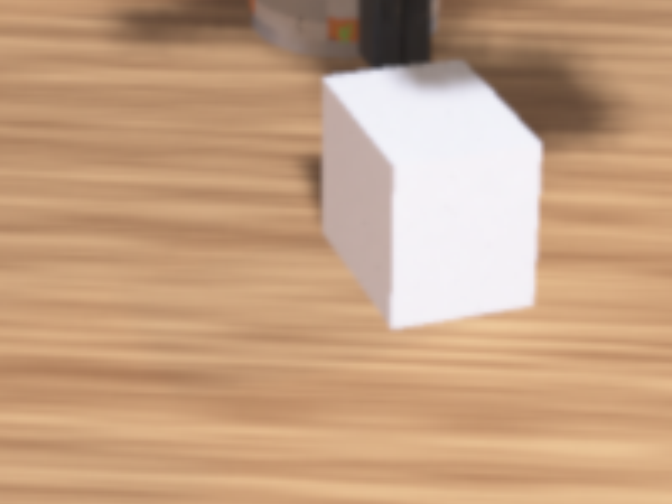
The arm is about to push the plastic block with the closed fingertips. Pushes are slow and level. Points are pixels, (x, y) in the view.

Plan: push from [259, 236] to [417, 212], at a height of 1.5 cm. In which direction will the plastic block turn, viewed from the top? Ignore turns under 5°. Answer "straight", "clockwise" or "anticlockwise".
straight

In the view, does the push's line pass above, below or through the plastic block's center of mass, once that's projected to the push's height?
Through it

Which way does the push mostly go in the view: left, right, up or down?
right
